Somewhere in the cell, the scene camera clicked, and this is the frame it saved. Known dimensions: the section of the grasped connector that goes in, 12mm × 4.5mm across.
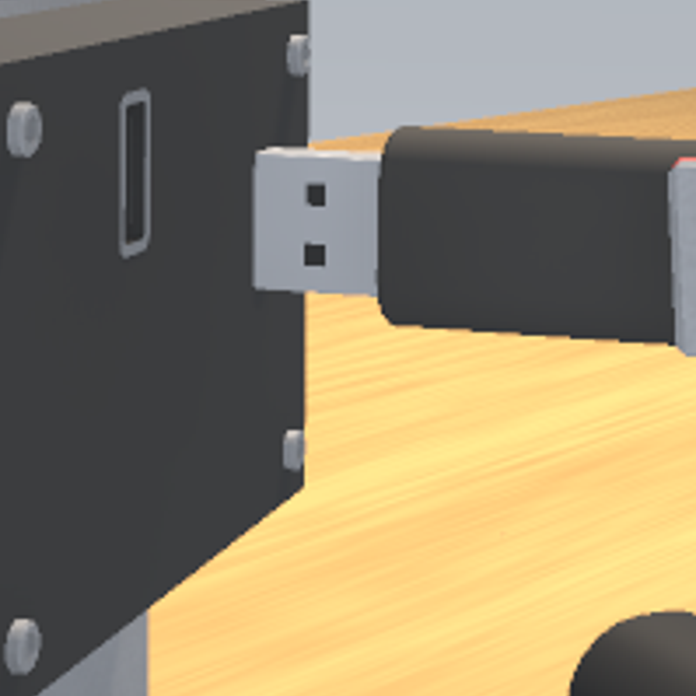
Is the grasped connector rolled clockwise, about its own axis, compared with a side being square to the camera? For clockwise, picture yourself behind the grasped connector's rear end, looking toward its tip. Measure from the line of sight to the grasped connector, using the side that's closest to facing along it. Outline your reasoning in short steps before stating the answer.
Across its tip, its midline runs from (260, 284) to (262, 149)
Square to the camera, that would run from (257, 285) to (265, 149)
So it's rolled about 9° counterclockwise
=> no
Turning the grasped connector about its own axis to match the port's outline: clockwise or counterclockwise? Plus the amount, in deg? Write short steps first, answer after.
Across its tip, its midline runs from (260, 284) to (262, 149)
Matched to the port, that would run from (260, 284) to (262, 149)
So it's rolled about 0°
=> 0 degrees
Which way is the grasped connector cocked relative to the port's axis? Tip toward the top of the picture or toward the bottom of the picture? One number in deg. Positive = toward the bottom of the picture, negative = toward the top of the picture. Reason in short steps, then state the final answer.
Tip at (261, 217)
30 mm back along its center line: (596, 237)
If it were straight, that would be at (596, 237)
The difference has a component of 0.0 px toward the top of the picture
At about 11.82 px/mm, that's 0.0 / 11.82 = 0.0 mm
Its rear end leans asin(0.0 / 30) = 0° that way
=> 0
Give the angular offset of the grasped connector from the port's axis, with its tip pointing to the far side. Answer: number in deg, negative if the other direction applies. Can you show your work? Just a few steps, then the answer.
If it were straight, the grasped connector would be seen about 71° from end-on
It's seen about 71° from end-on
Its rear end leans 71 - 71 = 0°
=> 0
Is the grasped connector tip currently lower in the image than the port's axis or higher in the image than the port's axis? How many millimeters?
lower, 3.3 mm
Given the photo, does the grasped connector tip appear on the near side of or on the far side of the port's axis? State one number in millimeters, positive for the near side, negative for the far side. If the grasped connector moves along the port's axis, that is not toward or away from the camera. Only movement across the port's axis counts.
-1.0
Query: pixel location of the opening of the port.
(135, 172)
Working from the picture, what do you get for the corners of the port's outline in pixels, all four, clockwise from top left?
(125, 105), (145, 100), (144, 237), (124, 246)
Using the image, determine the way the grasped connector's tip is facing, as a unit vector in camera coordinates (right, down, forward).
[-0.96, -0.04, 0.27]
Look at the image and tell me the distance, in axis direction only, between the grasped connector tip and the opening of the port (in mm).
11.7 mm
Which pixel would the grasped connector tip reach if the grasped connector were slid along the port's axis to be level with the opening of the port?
(136, 210)
